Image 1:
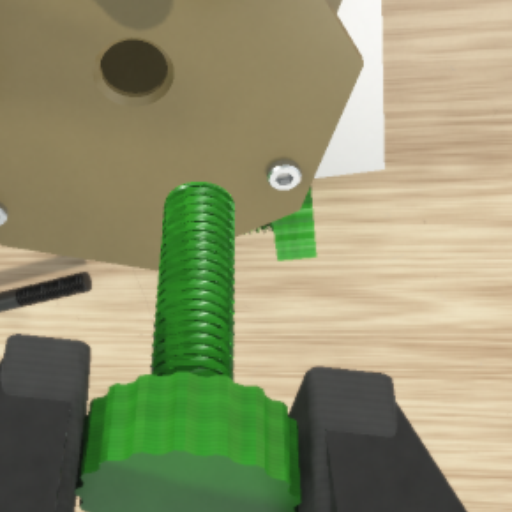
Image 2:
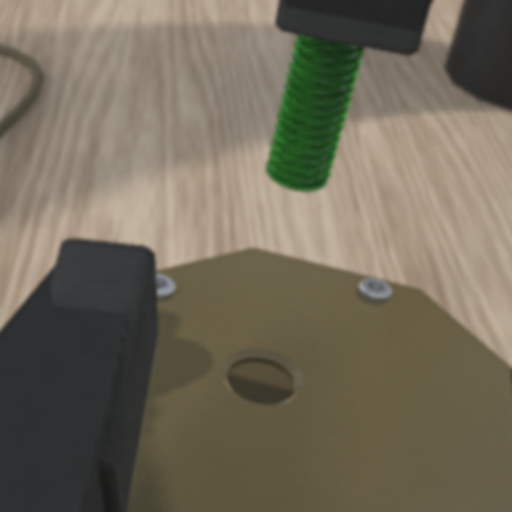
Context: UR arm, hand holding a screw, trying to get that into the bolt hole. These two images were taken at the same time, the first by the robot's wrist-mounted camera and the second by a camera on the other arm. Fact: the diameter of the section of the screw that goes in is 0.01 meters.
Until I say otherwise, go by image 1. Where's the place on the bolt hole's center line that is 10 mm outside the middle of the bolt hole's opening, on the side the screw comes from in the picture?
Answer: (128, 112)

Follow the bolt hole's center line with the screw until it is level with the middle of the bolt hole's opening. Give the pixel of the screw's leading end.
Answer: (204, 74)

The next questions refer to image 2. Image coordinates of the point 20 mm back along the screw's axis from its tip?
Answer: (327, 53)

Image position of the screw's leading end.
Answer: (296, 175)

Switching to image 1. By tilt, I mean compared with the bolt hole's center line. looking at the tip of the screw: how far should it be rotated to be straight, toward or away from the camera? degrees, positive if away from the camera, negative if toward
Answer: +2°

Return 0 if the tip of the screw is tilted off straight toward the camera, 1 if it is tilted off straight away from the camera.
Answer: 0

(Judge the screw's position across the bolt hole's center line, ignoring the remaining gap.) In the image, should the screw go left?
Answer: Yes

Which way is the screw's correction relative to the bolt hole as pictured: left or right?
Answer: Left

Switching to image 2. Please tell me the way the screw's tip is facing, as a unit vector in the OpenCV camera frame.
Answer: [-0.18, 0.82, 0.54]

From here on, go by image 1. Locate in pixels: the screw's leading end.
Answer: (199, 205)

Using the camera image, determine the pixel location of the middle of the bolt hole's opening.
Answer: (133, 73)

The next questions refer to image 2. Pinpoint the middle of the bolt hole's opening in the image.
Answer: (262, 375)

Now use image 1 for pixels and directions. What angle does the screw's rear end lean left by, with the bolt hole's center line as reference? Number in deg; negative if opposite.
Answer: 0

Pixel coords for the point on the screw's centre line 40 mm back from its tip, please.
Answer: (187, 467)

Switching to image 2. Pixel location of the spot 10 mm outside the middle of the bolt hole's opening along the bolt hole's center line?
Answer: (273, 325)

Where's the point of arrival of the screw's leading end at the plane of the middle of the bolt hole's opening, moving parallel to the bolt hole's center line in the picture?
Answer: (262, 330)

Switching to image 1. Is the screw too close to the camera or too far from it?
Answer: Too close

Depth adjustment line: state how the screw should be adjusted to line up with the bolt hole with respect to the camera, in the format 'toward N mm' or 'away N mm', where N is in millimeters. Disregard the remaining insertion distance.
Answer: away 0.6 mm

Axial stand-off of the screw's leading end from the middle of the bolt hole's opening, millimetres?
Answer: 29.9 mm

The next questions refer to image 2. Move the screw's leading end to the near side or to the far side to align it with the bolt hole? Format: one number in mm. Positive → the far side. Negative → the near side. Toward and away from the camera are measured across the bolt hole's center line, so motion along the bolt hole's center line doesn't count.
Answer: -11.2
